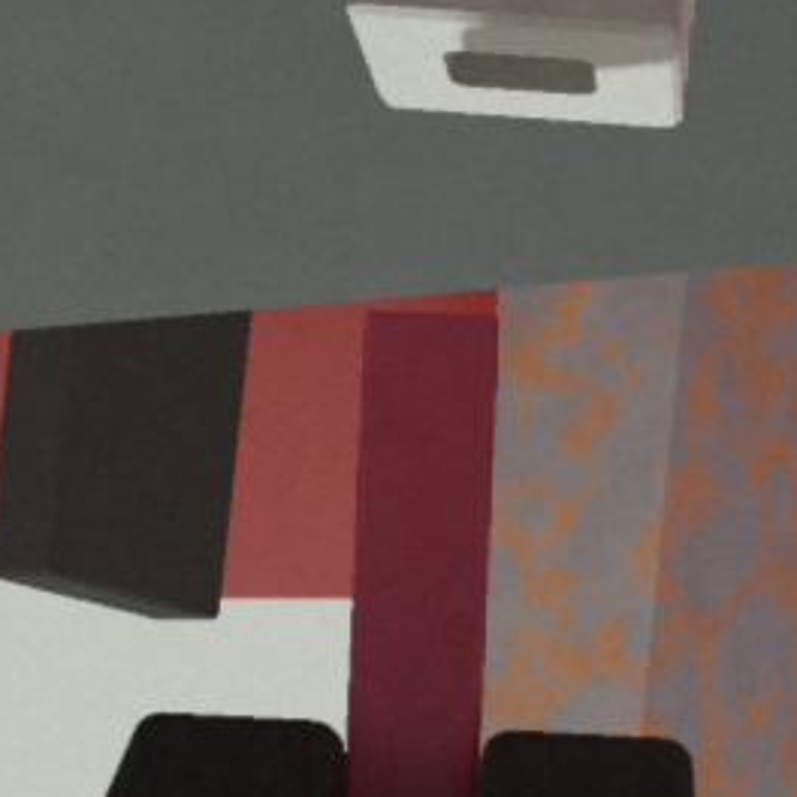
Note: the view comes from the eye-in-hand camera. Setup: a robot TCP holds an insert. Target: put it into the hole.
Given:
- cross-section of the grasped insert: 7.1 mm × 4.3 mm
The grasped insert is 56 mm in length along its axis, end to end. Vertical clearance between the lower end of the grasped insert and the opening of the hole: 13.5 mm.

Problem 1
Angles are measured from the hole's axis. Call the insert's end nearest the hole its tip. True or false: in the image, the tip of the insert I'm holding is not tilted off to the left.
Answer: False

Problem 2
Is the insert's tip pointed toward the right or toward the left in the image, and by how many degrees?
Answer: Toward the left, 3°
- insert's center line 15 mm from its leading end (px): (420, 603)
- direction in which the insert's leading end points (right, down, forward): [0.05, -1.00, -0.03]
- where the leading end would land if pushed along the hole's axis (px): (458, 69)
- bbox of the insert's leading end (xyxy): [362, 309, 500, 329]

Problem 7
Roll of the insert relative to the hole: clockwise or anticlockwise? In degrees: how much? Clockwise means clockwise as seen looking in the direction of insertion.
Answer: 4 degrees clockwise

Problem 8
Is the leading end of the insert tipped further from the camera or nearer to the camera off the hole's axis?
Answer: nearer

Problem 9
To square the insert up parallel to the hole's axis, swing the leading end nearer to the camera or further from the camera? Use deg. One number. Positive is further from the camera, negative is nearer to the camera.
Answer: 5

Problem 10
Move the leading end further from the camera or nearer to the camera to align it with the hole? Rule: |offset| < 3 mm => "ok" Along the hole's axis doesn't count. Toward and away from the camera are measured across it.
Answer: ok
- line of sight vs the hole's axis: 70 degrees
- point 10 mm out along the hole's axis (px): (501, 258)
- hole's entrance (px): (520, 73)
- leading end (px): (432, 319)
